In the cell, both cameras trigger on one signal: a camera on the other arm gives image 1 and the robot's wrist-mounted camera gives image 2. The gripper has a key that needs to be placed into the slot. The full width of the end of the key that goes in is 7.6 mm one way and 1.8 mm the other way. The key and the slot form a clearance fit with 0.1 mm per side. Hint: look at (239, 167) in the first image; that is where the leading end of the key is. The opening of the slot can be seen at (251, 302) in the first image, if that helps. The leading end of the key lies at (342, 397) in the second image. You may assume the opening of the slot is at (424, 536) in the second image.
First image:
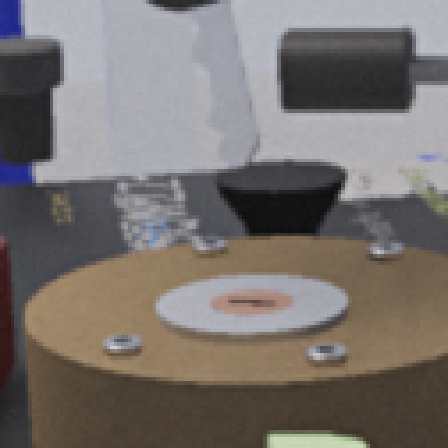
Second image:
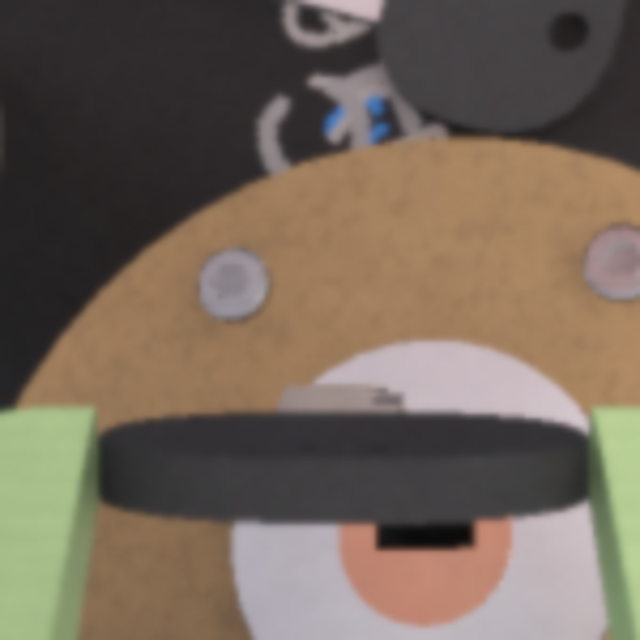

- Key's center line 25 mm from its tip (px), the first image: (206, 12)
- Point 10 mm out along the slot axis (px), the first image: (249, 243)
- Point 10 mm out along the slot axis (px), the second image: (395, 517)
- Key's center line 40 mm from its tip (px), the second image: (343, 466)
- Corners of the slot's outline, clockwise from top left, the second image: (375, 524), (474, 522), (475, 549), (375, 551)
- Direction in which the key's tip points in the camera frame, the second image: [0.00, 0.01, 1.00]
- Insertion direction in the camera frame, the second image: [0.25, 0.28, 0.93]
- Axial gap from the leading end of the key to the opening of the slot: 24.2 mm
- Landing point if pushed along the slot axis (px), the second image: (419, 459)
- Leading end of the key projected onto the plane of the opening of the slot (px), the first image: (245, 313)
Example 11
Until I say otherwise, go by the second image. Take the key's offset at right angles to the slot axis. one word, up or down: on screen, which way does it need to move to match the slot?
down
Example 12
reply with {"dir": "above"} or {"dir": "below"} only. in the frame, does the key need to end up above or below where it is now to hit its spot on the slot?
{"dir": "below"}
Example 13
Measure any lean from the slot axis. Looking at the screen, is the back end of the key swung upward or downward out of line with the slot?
downward
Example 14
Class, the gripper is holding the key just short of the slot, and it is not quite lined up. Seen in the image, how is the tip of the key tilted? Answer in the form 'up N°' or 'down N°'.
up 17°
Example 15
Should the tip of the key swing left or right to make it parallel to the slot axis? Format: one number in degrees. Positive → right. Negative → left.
14
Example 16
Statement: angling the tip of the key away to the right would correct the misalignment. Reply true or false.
true
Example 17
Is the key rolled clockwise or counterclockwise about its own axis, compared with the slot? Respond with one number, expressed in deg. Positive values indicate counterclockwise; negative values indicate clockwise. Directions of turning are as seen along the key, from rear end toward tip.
-1
